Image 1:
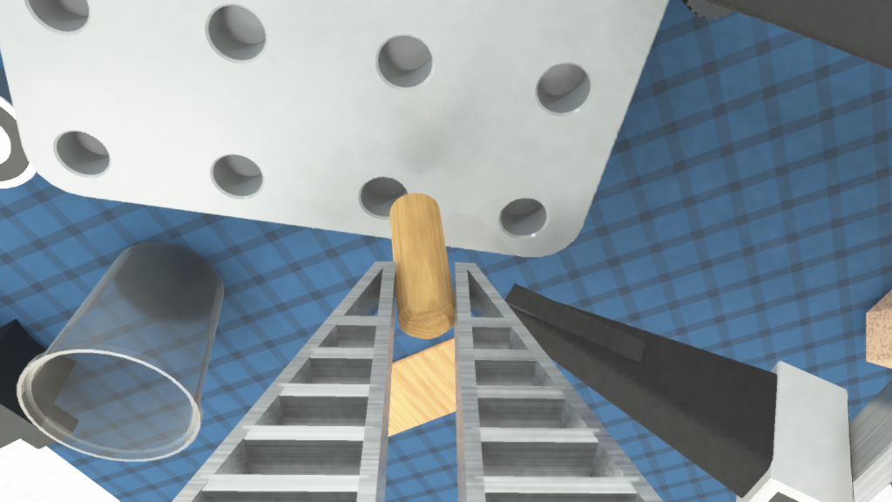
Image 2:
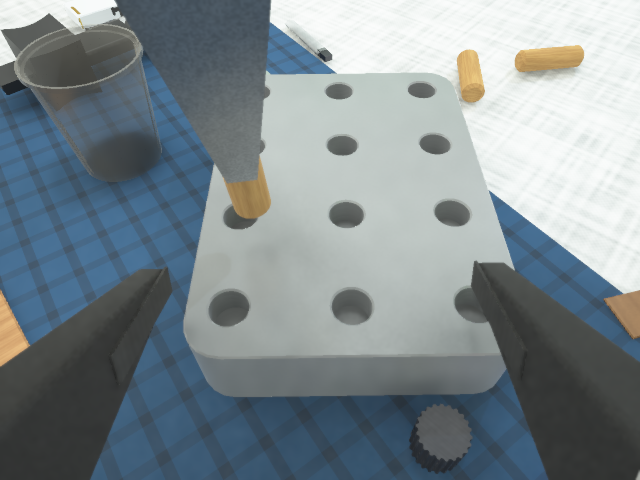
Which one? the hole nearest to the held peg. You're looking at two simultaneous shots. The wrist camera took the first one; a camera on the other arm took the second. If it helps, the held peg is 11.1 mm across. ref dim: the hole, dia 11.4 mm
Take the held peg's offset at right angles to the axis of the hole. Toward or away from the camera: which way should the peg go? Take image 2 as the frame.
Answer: Away from the camera

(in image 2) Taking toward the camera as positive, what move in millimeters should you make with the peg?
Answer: -7.8 mm

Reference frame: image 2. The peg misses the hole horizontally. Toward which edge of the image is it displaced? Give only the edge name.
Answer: right

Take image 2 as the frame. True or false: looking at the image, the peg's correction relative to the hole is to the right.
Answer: False

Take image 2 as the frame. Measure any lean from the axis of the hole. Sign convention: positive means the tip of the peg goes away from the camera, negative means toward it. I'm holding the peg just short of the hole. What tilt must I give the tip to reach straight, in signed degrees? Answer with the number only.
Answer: -5

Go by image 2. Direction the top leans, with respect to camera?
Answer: Toward the camera.

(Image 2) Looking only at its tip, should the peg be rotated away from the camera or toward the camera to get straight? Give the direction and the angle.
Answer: Toward the camera, 5°

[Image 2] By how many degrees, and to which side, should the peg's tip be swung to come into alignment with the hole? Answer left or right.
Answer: 5 degrees, left

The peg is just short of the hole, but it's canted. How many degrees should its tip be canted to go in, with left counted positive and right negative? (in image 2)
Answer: +5°
